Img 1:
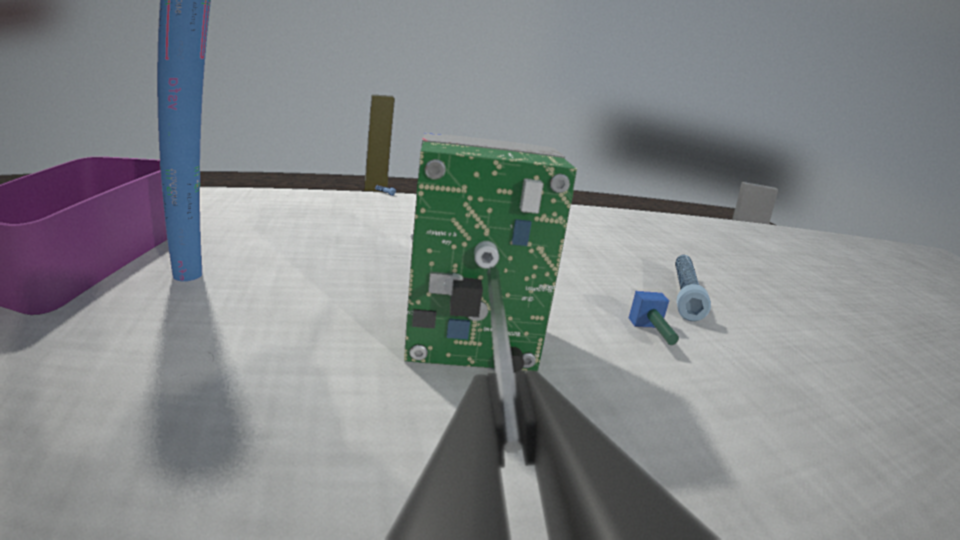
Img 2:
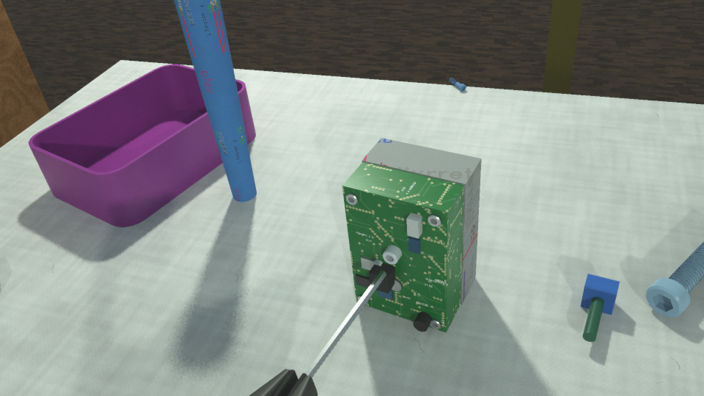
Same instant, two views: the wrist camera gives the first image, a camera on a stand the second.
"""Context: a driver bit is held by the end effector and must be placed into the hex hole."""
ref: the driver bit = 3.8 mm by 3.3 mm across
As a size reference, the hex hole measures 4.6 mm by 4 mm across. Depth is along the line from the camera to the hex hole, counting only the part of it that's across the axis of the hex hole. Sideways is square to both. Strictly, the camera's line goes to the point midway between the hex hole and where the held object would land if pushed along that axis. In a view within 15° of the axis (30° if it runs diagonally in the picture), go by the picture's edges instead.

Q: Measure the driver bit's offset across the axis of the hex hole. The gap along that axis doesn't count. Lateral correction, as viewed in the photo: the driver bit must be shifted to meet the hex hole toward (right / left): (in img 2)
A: Left
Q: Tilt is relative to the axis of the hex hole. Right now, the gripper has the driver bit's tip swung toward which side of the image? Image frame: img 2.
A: Right
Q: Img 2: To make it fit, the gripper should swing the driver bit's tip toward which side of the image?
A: Left
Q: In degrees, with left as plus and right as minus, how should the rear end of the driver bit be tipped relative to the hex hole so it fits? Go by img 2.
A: -2°
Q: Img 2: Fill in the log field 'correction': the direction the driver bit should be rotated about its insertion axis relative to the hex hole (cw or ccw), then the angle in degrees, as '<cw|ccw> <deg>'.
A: cw 9
